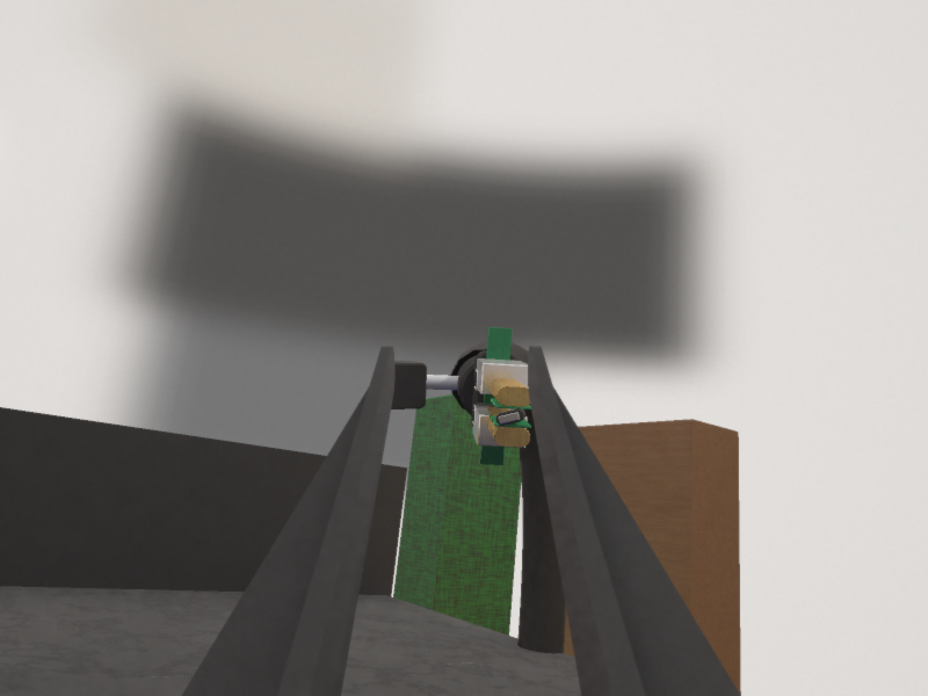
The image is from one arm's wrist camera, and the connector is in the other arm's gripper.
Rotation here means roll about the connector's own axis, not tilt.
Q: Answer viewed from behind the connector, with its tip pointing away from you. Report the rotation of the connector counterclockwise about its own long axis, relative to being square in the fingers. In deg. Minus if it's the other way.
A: -18

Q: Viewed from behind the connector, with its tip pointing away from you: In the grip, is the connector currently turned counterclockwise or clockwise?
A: clockwise
